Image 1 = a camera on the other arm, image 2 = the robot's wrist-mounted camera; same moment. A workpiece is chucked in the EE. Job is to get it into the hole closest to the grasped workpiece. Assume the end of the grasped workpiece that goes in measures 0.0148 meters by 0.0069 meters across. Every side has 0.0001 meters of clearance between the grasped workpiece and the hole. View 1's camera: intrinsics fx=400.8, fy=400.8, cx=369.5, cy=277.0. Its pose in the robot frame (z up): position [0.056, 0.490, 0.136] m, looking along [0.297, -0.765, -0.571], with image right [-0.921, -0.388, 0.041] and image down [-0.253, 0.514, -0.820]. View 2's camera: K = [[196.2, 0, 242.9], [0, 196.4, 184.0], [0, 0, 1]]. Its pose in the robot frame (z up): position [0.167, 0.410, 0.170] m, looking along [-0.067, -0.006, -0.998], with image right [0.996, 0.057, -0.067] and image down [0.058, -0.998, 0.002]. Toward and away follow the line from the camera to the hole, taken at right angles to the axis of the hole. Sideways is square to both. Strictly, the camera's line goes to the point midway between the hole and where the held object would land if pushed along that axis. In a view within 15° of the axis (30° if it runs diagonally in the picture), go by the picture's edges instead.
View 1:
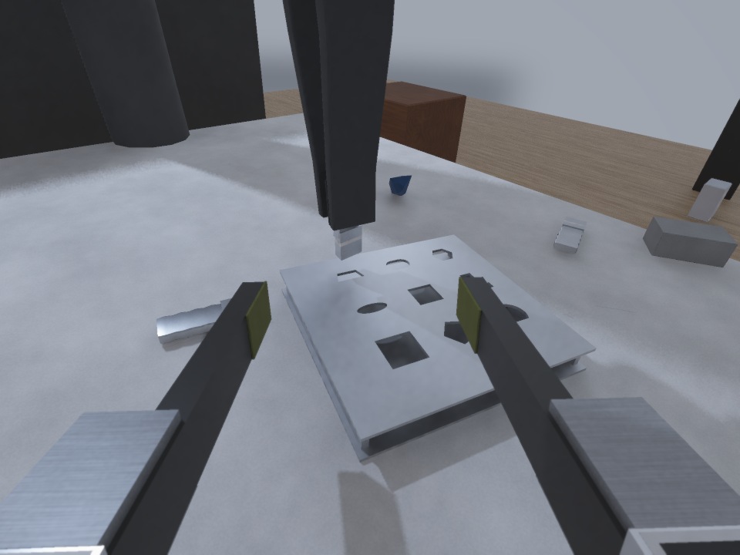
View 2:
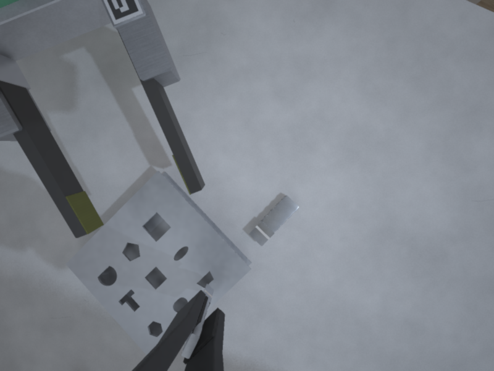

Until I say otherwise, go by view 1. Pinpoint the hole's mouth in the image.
(348, 275)
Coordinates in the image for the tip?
(347, 254)
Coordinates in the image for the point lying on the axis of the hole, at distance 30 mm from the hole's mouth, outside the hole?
(349, 225)
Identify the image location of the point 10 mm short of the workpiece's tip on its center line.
(346, 237)
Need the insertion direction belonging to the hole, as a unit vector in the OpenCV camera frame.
[-0.04, 0.82, 0.57]
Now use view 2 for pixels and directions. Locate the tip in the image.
(207, 293)
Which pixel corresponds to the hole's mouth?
(206, 280)
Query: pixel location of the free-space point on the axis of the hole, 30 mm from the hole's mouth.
(194, 302)
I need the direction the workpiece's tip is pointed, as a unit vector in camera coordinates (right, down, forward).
[0.01, -0.06, 1.00]
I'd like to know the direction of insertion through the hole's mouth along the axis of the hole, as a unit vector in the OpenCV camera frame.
[0.07, 0.00, 1.00]
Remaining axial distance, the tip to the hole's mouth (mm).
9.4 mm
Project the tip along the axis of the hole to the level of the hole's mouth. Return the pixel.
(210, 287)
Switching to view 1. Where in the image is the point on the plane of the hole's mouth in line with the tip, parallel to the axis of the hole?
(347, 269)
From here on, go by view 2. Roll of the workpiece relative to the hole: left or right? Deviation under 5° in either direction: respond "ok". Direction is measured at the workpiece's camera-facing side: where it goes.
Left
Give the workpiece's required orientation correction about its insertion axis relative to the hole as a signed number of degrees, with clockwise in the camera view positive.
20°
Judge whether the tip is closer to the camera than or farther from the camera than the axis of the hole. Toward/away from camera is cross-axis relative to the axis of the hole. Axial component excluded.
Farther
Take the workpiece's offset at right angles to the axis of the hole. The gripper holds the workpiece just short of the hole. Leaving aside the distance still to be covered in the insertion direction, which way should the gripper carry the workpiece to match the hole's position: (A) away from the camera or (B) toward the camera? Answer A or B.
B
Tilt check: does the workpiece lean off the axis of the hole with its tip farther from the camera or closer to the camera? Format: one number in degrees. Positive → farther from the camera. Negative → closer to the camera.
-2
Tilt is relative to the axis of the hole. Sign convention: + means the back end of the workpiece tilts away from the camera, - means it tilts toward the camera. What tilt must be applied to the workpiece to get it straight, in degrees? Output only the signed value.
-2
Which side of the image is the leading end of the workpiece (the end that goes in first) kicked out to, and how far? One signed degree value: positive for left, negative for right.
4°
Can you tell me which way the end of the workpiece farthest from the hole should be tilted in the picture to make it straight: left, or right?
Left
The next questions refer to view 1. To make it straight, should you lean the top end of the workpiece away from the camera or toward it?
toward
